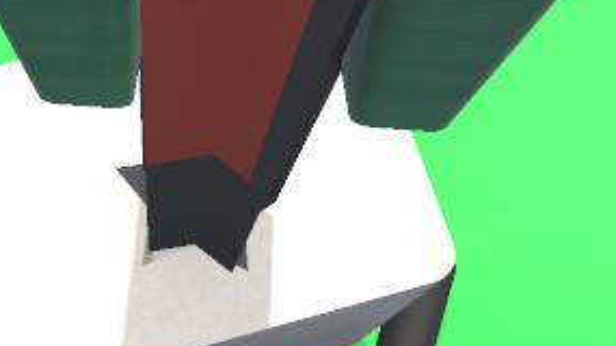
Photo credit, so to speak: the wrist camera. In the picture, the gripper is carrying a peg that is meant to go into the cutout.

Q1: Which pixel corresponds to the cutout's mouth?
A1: (197, 197)

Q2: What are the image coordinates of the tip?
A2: (203, 208)

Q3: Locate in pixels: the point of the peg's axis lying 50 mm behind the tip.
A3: (230, 77)

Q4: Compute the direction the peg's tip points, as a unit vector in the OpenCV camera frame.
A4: [0.00, 0.30, 0.95]

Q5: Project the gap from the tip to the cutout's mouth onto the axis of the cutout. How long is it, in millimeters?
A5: 0.5 mm

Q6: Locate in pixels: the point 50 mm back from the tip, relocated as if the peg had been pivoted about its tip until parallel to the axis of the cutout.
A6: (227, 53)

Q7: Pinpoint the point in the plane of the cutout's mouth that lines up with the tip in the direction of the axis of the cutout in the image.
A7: (203, 209)

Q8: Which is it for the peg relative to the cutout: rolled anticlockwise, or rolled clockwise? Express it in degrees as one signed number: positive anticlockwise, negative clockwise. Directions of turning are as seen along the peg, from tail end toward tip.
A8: -12

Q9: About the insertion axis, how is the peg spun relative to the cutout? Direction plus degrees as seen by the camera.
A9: CW 12°

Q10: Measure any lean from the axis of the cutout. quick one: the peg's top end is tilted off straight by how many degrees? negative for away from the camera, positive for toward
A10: +2°

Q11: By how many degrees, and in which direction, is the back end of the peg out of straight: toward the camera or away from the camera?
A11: 2°, toward the camera

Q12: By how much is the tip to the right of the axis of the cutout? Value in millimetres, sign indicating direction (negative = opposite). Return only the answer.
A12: 1.0

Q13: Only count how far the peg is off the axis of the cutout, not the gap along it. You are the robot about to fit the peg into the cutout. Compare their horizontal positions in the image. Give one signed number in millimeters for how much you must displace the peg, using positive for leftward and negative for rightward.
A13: +1.0 mm

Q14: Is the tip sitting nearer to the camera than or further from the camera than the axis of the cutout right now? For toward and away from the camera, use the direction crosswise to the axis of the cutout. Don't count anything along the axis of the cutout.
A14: nearer

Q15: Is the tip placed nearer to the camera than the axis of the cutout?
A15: yes
